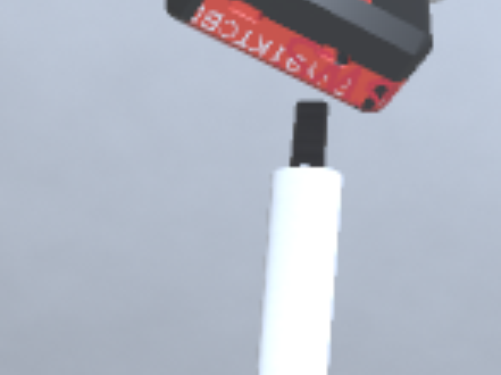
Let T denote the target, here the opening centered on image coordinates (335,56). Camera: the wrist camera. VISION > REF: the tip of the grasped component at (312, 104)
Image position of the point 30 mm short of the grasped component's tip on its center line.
(296, 311)
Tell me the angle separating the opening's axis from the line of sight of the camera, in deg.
36.8°
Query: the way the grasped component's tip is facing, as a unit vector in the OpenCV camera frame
[0.01, -0.54, 0.84]
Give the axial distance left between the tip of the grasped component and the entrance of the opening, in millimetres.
2.7 mm
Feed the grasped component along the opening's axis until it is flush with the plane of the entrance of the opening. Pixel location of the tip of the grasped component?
(313, 90)
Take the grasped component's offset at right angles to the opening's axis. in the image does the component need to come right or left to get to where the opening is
right
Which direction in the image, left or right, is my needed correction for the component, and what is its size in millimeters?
Right, 2.3 mm
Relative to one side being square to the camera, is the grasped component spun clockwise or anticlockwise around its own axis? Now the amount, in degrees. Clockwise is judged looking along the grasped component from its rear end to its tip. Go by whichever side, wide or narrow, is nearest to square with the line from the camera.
Unclear from this view: probably between 17.0° clockwise and 13.0° anticlockwise. A closer look or another angle would help.
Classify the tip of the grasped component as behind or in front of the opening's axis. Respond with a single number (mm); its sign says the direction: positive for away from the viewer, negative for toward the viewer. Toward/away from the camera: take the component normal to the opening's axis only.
5.3
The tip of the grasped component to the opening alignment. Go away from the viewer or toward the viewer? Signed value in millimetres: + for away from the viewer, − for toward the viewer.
-5.3
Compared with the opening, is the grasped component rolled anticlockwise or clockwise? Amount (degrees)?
Unclear from this view: somewhere between 18.0° anticlockwise and 48.0° anticlockwise. I'd look again from closer, or from another side.
